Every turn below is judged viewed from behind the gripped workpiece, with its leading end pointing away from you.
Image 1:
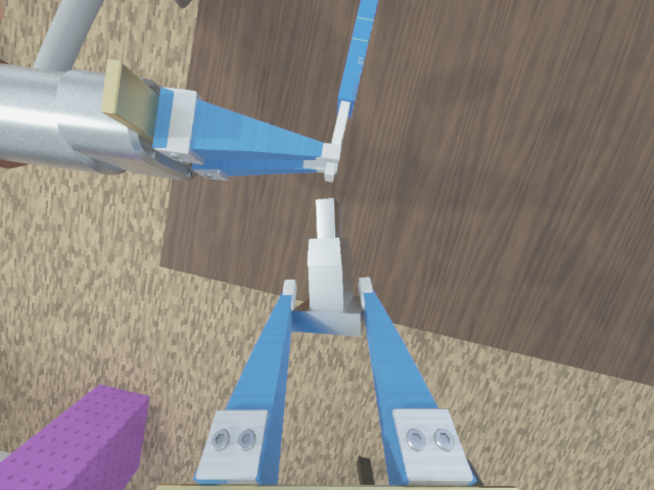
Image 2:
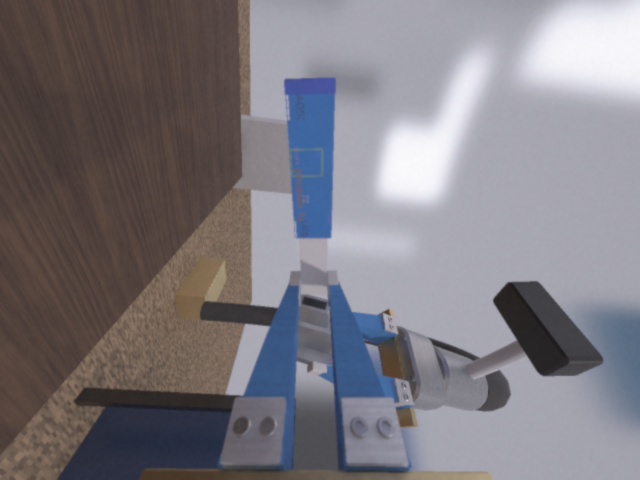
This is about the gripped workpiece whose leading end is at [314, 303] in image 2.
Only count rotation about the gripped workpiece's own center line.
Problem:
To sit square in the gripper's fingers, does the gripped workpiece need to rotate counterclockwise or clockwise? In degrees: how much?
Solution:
Clockwise, 14.9°
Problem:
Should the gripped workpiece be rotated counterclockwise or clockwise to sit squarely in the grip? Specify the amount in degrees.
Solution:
Clockwise, 14.9°
